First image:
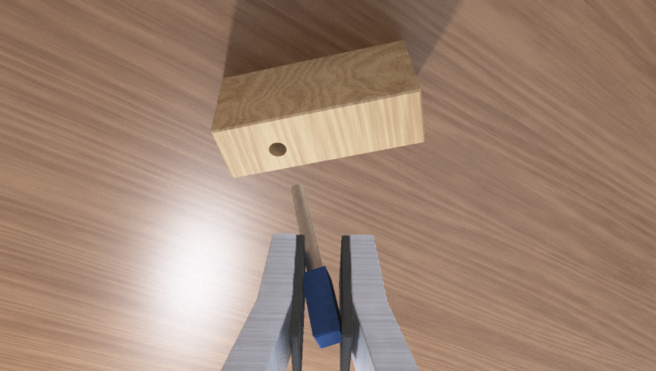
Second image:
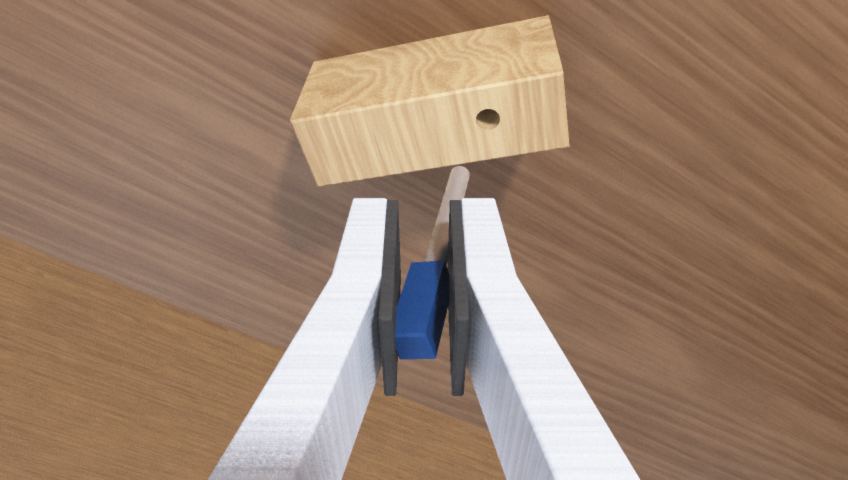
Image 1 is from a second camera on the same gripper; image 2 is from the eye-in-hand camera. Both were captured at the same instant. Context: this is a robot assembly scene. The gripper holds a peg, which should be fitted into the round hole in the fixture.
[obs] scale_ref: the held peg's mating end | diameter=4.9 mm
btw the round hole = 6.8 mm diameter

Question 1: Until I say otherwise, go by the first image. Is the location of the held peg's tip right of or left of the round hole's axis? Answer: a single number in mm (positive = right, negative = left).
7.3
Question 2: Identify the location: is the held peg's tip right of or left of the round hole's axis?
right
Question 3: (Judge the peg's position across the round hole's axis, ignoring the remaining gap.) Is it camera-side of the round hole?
Yes.
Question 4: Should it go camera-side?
No.
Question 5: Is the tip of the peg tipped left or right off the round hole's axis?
left
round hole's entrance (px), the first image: (277, 149)
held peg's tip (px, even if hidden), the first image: (297, 188)
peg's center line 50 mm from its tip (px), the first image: (324, 315)
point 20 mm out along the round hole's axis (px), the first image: (275, 185)
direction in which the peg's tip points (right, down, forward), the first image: [-0.20, -0.67, 0.71]
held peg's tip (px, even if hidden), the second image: (460, 172)
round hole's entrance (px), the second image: (487, 119)
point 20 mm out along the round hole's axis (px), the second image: (490, 160)
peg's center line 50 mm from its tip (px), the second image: (419, 319)
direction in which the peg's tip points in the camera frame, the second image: [0.20, -0.65, 0.73]
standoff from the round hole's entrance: 23.5 mm
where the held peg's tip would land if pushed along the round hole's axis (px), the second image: (460, 123)
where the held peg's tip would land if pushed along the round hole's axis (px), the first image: (297, 146)
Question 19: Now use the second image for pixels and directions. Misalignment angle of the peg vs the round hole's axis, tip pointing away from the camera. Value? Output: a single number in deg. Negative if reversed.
1
